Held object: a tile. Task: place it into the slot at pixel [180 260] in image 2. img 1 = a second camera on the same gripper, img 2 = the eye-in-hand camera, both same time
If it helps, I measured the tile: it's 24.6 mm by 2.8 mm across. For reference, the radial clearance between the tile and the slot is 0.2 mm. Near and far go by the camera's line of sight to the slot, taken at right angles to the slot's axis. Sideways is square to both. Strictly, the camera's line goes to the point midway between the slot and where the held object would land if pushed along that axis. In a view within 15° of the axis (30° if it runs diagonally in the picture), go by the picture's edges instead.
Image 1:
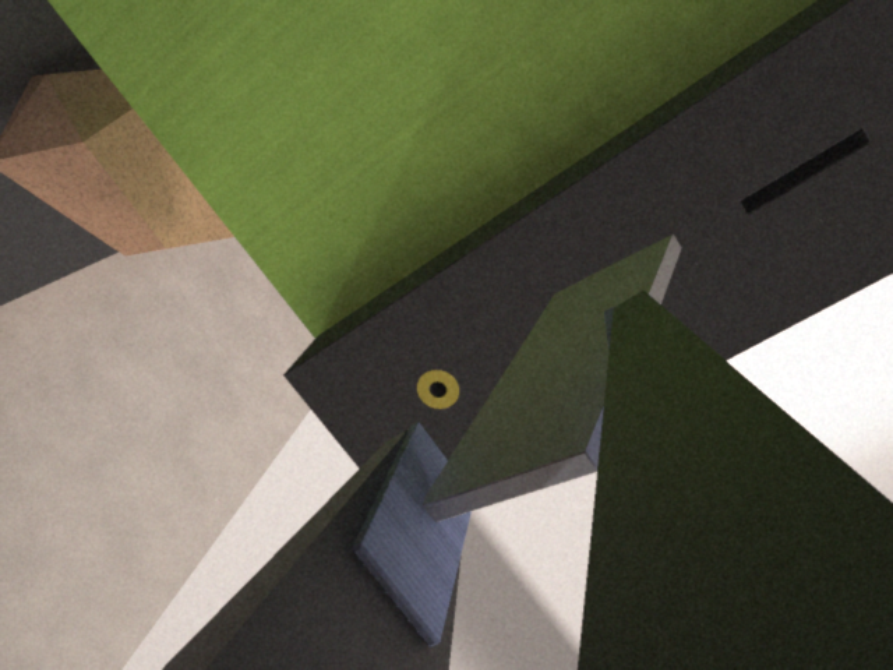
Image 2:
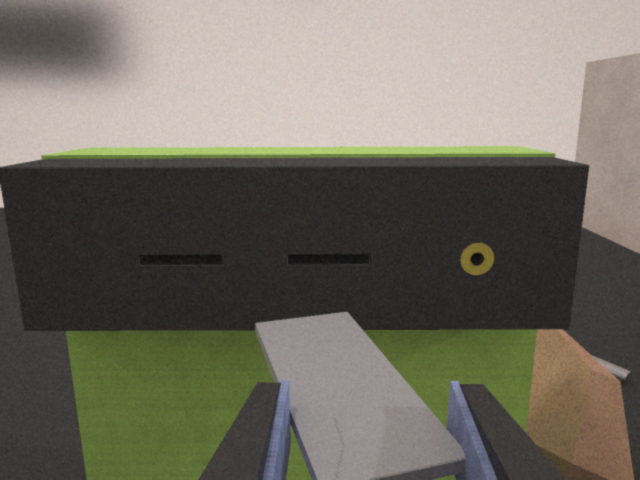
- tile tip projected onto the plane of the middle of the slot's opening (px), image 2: (306, 289)
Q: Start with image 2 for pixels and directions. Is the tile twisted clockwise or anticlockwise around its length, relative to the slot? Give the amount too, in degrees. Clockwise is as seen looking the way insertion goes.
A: 0°
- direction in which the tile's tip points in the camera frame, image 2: [-0.29, -0.26, 0.92]
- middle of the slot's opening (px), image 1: (803, 172)
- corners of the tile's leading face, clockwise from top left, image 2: (255, 322), (347, 311), (346, 321), (255, 332)
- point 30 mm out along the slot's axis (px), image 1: (859, 202)
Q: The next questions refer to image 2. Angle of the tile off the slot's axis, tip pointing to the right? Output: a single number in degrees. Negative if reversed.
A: -15
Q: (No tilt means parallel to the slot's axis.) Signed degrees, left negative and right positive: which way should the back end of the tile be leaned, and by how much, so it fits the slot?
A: -15°
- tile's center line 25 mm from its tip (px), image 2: (330, 368)
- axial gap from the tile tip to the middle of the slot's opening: 24.9 mm
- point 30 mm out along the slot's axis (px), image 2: (147, 294)
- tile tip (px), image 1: (615, 271)
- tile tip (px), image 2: (302, 321)
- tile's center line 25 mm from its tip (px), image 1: (580, 339)
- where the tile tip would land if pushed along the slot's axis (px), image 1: (608, 237)
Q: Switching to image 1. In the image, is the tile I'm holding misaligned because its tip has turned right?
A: Yes
